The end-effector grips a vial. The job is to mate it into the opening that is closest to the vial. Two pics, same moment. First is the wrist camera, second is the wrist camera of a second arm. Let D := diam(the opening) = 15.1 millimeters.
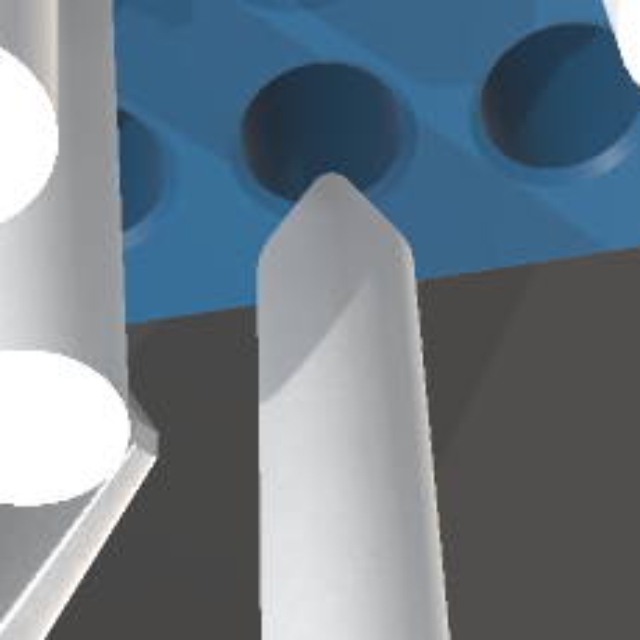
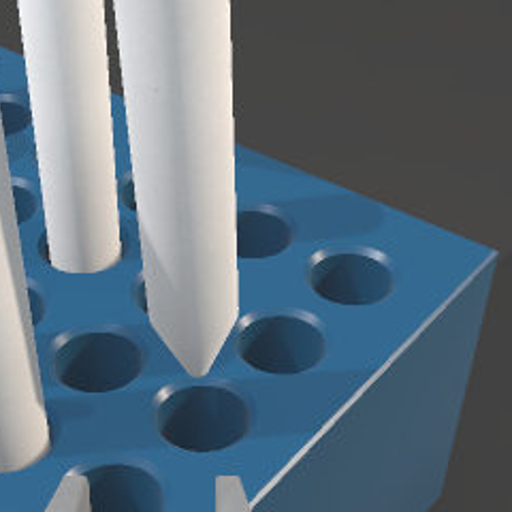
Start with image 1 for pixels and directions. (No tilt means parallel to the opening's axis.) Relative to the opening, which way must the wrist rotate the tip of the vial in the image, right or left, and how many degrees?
Left, 4 degrees

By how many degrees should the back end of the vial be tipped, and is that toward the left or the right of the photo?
4°, toward the right.

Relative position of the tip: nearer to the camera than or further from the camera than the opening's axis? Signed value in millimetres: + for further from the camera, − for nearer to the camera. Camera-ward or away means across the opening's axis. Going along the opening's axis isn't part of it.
-1.1
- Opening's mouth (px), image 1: (322, 142)
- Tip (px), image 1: (331, 188)
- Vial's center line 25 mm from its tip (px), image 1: (340, 375)
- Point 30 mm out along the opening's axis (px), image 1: (356, 355)
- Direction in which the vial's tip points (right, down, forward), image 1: [-0.01, -0.75, 0.66]
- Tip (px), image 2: (197, 369)
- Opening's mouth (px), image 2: (202, 412)
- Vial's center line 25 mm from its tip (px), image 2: (188, 238)
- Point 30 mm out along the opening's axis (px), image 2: (202, 258)
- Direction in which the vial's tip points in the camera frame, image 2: [0.05, 0.61, 0.79]
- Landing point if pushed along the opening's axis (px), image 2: (197, 409)
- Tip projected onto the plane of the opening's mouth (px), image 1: (322, 132)
